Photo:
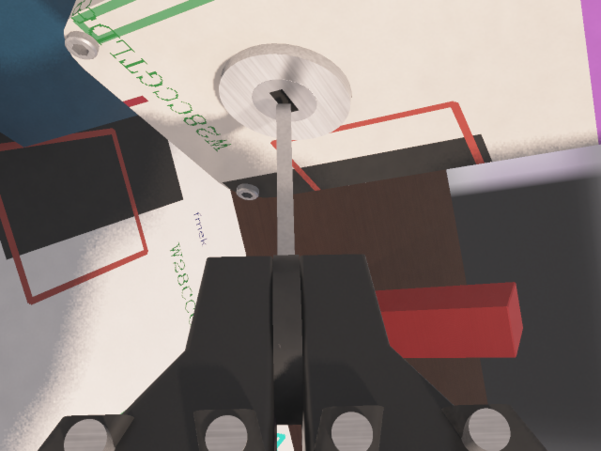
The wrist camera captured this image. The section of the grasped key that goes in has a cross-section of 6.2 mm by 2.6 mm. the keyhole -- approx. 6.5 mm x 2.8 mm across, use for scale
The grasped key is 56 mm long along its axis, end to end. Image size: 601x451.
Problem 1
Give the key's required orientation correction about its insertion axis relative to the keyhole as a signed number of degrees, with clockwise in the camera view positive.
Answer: -29°
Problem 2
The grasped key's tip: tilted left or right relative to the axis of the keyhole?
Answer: Left
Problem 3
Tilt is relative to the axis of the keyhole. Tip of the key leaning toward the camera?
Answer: No
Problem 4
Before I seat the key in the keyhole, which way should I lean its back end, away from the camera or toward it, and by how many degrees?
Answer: Away from the camera, by 6 degrees.
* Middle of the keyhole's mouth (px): (284, 101)
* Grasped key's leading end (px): (283, 107)
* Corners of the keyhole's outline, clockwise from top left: (268, 92), (282, 88), (299, 110), (286, 113)
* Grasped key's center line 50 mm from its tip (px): (288, 377)
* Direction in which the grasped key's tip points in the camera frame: [-0.03, -0.86, 0.51]
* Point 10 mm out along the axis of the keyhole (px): (276, 146)
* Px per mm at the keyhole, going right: 5.4
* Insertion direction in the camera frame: [0.12, -0.89, 0.43]
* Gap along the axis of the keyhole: 1 mm
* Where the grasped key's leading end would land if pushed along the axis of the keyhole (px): (284, 101)
